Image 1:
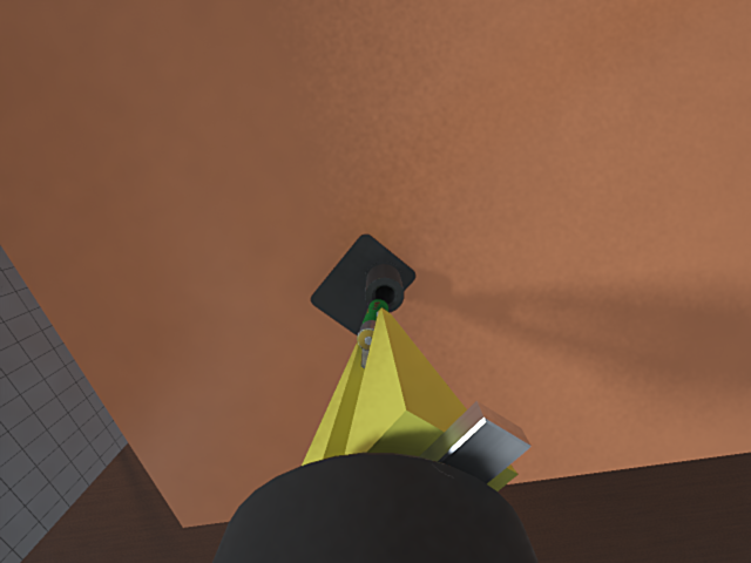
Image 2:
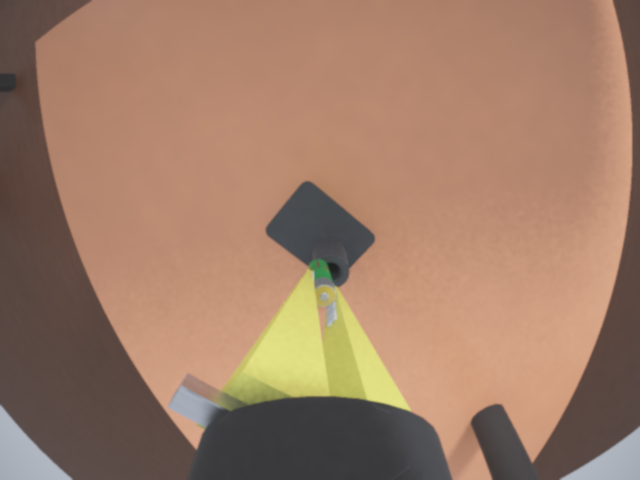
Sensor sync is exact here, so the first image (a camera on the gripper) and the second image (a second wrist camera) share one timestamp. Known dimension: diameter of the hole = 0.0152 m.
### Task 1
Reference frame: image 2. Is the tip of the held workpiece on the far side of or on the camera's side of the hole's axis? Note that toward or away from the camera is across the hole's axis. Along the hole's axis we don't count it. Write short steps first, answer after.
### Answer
Image 2: tip at (318, 268), hole at (330, 272)
Image 1: tip at (378, 308), hole at (384, 296)
Let g be the gap along the axis, d the offset away from image 2's camera, and s the offset to the right in image 2
s ≈ -9.1 mm
In image 2 it looks -4.0 mm out along the axis: 0.45 g + 0.89 d + 0.04 s = -4.0
In image 1 it looks -5.0 mm across the axis (right is positive): 1.0 d + 0.03 s = -5.0
Solving: g = 1.3 mm, d = -4.7 mm
So: camera's side
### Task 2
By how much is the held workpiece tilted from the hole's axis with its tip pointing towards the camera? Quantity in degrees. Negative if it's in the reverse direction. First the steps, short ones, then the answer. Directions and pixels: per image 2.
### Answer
Tip at (318, 268)
50 mm back along its center line: (324, 296)
If it were straight, that would be at (317, 305)
The difference has a component of 8.5 px towards the camera
At about 1.45 px/mm, that's 8.5 / 1.45 = 5.9 mm
Its rear end leans asin(5.9 / 50) = 7° that way, so its tip points away from the camera
So: -7
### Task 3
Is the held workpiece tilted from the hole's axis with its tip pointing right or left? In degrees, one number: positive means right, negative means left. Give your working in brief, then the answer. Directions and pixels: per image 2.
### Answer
Tip at (318, 268)
50 mm back along its center line: (324, 296)
If it were straight, that would be at (317, 305)
The difference has a component of 7.0 px right
At about 1.73 px/mm, that's 7.0 / 1.73 = 4.0 mm
Its rear end leans asin(4.0 / 50) = 5° that way, so its tip points left
So: -5
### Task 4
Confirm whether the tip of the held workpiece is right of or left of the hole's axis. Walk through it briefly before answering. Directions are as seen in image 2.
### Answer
Tip at (318, 268), hole at (330, 272)
Gap along the axis ≈ 1.1 mm
Pushed straight in, it lands at (318, 267)
Its miss has a component of 12.4 px left
Scale that way ≈ 1.36 px/mm
Offset = 12.4 / 1.36 = 9.1 mm
So: left
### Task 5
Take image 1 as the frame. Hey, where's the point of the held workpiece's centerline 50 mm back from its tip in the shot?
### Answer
(369, 340)
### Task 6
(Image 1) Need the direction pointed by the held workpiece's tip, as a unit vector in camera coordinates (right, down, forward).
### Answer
[0.12, -0.28, 0.95]
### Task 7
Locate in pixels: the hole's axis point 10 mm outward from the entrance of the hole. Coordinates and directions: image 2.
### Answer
(331, 279)
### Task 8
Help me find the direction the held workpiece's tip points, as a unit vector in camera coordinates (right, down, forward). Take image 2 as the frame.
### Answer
[-0.08, -0.24, 0.97]
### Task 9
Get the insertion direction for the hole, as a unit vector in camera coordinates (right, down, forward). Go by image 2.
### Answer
[0.00, -0.35, 0.94]
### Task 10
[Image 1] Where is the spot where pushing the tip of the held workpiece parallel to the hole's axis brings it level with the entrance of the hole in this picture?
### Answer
(378, 307)
